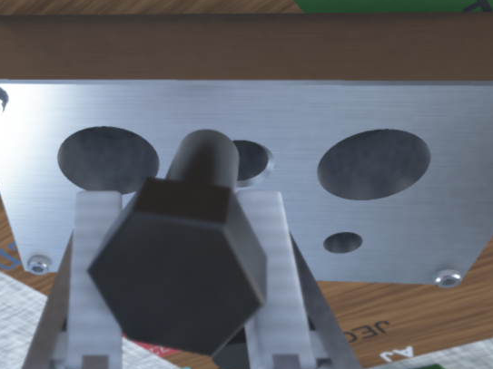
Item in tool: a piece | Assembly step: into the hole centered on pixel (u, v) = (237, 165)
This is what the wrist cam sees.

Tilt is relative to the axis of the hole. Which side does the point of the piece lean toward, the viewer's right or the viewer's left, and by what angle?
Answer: The viewer's right, 6.5°
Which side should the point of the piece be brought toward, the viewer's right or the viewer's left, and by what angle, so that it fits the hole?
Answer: The viewer's left, 6.5°
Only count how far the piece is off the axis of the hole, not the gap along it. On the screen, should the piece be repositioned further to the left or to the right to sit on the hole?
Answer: It should be repositioned further to the right.
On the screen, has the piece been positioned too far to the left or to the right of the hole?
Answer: It has been positioned too far to the left.
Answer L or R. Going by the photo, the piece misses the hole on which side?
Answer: L
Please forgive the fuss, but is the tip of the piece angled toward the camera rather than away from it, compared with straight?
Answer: No
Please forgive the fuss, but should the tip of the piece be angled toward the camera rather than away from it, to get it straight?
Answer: Yes
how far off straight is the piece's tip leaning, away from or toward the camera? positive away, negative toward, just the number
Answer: +24.3°
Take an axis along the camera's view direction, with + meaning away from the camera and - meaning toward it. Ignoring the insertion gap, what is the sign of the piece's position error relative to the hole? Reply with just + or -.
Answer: -
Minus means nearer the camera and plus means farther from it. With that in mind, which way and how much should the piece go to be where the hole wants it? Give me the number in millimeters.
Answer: +17.7 mm
